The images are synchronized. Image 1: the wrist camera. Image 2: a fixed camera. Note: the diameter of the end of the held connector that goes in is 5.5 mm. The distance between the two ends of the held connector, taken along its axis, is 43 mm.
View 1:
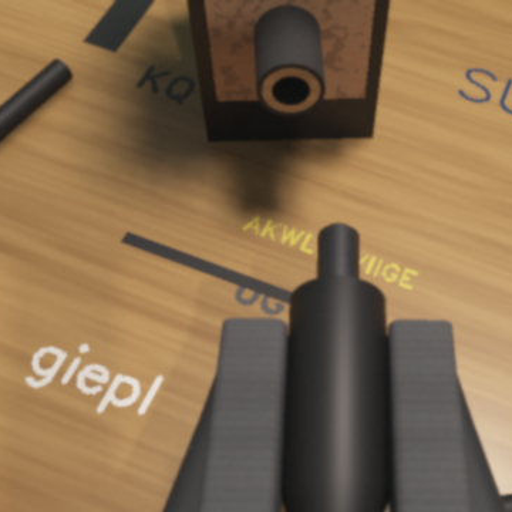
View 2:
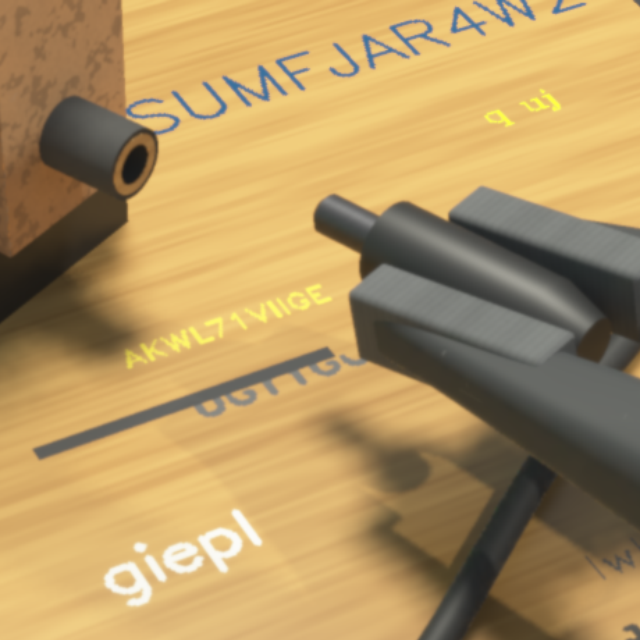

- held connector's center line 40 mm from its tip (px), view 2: [575, 338]
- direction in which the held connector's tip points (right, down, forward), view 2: [-0.77, -0.42, 0.49]
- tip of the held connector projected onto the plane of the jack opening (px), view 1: [325, 81]
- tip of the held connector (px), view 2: [322, 211]
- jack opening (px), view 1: [291, 90]
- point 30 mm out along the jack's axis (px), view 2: [320, 250]
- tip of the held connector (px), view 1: [338, 231]

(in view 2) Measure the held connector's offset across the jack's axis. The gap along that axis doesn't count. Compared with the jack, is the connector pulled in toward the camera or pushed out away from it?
Pushed out

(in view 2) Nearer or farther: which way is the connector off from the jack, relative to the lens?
Farther
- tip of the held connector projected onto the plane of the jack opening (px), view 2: [157, 136]
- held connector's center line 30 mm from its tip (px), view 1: [336, 446]

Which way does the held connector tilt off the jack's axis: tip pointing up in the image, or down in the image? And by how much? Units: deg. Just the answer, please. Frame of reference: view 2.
up, 2.0°

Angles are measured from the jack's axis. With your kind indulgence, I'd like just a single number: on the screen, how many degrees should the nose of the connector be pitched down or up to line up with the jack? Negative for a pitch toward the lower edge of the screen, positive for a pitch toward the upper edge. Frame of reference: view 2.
-2.0°
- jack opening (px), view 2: [134, 164]
